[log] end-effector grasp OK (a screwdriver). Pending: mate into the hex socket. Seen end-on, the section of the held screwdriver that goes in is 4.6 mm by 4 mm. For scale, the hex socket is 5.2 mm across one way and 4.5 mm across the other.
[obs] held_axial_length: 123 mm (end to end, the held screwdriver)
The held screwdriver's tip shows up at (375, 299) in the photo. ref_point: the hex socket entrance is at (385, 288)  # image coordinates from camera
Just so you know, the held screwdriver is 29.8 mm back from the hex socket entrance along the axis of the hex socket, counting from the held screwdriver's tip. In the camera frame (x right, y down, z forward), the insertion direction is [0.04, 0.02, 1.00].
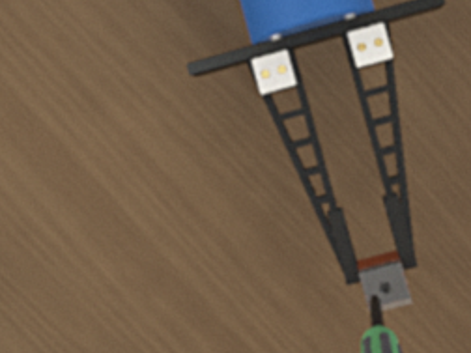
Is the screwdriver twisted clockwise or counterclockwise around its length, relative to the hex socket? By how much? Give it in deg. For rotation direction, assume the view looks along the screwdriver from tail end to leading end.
Hard to tell from this view: probably between 34° clockwise and 7° counterclockwise. I'd look again from closer, or from another side.
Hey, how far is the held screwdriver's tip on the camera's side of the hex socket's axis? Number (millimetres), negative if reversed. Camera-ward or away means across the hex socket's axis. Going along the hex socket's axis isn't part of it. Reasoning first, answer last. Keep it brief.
Leading end at (375, 299), hex socket at (385, 288)
Gap along the axis ≈ 29.8 mm
Pushed straight in, it lands at (371, 279)
Its miss has a component of 12.0 px toward the camera
Scale that way ≈ 2.3 px/mm
Offset = 12.0 / 2.3 = 5.2 mm
Final answer: +5.2
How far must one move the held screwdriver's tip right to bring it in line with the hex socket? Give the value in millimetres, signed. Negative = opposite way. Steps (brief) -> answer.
Leading end at (375, 299), hex socket at (385, 288)
Gap along the axis ≈ 29.8 mm
Pushed straight in, it lands at (371, 279)
Its miss has a component of 12.0 px left
Scale that way ≈ 2.28 px/mm
Offset = 12.0 / 2.28 = 5.3 mm
Final answer: +5.3
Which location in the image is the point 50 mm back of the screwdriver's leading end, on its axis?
(380, 348)
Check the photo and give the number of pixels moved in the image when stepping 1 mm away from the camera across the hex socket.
2.3
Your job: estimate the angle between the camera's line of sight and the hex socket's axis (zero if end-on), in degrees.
17°
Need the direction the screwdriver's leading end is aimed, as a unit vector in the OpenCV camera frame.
[0.07, 0.03, 1.00]
